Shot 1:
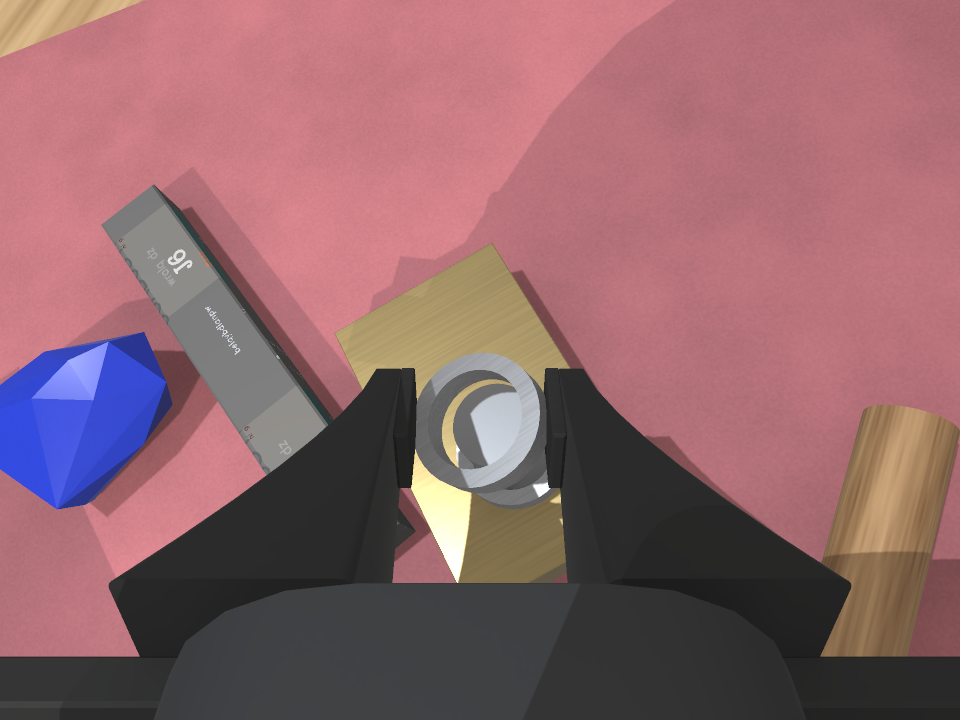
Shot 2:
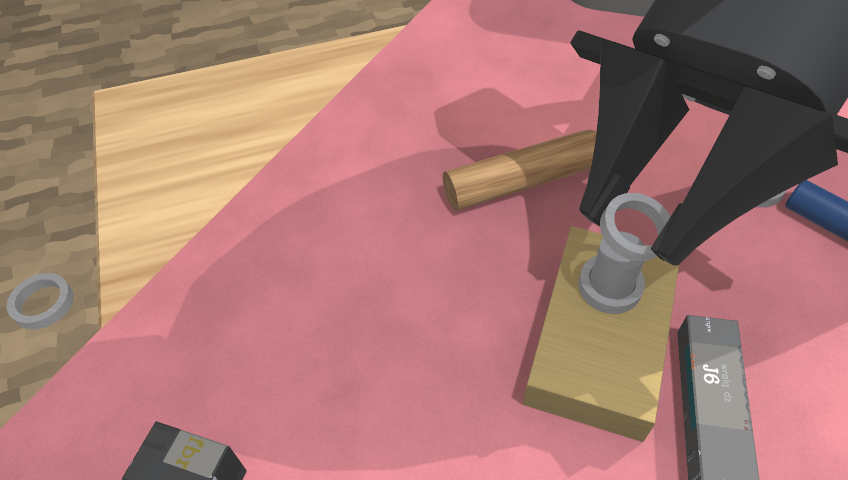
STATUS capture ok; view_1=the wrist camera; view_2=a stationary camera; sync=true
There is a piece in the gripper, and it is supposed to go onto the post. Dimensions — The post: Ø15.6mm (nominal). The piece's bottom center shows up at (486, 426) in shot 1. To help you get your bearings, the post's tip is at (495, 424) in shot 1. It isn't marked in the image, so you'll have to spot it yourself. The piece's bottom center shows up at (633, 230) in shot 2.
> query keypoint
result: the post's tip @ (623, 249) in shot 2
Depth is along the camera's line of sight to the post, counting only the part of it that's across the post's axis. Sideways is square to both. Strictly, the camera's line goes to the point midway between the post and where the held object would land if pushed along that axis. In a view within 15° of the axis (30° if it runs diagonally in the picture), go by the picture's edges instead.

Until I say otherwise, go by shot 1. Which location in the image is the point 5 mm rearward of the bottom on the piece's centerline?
(474, 419)
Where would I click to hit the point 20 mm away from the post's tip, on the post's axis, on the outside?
(472, 391)
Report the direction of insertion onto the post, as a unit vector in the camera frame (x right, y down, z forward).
[0.20, 0.34, 0.92]
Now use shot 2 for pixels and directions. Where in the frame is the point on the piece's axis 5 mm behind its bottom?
(639, 223)
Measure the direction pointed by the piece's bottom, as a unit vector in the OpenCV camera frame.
[-0.12, 0.47, 0.88]
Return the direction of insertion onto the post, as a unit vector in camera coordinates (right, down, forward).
[0.02, 0.60, 0.80]
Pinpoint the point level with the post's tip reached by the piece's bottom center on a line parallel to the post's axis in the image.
(627, 245)
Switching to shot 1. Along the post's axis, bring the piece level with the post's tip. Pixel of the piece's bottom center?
(495, 438)
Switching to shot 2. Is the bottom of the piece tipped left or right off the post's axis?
left
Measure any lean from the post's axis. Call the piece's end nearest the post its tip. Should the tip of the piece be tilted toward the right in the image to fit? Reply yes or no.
yes
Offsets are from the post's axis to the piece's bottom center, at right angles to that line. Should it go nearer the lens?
Yes
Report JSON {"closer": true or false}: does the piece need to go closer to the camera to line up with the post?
{"closer": true}
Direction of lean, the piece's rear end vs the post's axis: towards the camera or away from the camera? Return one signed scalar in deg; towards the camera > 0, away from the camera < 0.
4.8
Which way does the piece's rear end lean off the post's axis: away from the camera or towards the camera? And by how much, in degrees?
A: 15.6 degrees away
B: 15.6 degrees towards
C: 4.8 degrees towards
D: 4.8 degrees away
C
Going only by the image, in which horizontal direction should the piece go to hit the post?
Leftward
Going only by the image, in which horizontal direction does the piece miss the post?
Rightward
